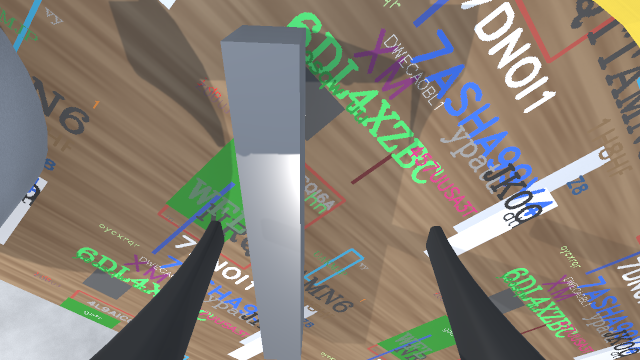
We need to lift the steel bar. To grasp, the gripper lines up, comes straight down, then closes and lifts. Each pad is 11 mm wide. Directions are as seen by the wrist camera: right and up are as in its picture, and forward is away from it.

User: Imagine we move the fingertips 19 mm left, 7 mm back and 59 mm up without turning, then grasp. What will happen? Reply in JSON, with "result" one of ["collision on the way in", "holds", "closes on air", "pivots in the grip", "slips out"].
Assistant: {"result": "pivots in the grip"}

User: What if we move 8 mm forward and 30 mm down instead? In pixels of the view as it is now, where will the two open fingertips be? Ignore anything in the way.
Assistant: [229, 304] and [420, 310]

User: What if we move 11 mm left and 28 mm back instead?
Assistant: [151, 247] and [422, 254]

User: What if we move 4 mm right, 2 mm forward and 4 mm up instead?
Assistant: [235, 219] and [437, 224]

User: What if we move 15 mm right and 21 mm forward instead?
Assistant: [273, 223] and [447, 227]

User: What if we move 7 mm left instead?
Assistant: [203, 231] and [408, 236]
